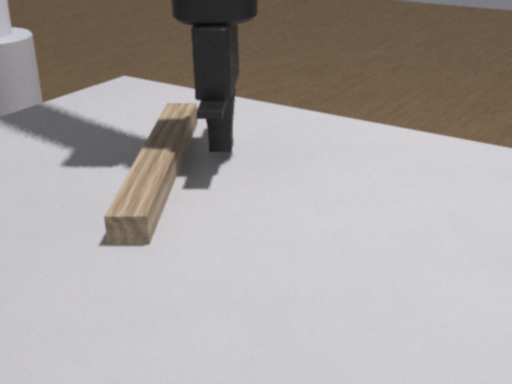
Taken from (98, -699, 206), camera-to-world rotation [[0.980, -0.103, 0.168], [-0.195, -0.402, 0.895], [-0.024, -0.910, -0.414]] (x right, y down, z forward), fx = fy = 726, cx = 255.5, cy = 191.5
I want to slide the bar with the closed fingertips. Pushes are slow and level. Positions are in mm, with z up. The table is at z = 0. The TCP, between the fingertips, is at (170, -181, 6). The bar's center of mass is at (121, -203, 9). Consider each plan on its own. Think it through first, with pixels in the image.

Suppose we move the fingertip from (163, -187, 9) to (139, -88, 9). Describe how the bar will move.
Center of mass: (159, 161)
Path: (213, 148) to (170, 111)
Looking along the push, its line passes 44 mm right of the center of mass.
Pushing on the right turns it counterclockwise.
Answer: It slides, and turns counterclockwise by about 10° (seen from above).

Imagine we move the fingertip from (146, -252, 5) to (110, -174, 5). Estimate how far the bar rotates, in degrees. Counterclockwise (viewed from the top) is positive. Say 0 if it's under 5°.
Center of mass: (159, 161)
Path: (202, 189) to (143, 154)
Looking along the push, its line passes 2 mm right of the center of mass.
That leaves almost no lever to turn it.
Answer: 0
